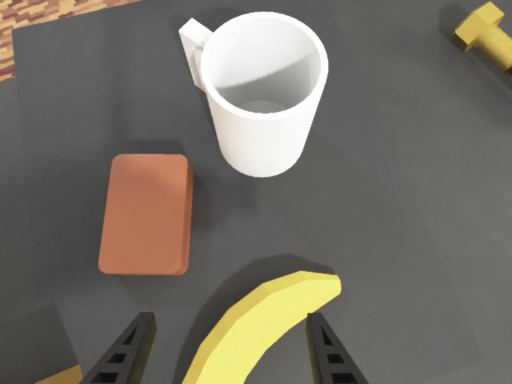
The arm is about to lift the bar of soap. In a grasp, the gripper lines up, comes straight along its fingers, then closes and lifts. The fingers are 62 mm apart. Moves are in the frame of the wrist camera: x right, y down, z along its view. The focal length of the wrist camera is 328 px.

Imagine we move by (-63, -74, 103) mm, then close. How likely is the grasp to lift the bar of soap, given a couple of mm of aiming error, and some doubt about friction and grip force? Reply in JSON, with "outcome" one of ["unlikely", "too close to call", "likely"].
{"outcome": "likely"}

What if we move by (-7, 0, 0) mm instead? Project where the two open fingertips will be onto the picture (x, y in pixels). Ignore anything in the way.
(139, 320) and (289, 320)

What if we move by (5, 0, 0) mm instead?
(166, 320) and (317, 320)

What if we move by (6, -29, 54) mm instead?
(194, 233) and (301, 233)

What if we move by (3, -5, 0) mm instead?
(161, 309) and (312, 309)

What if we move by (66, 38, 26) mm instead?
(307, 376) and (433, 376)

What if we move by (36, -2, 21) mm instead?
(245, 299) and (376, 299)
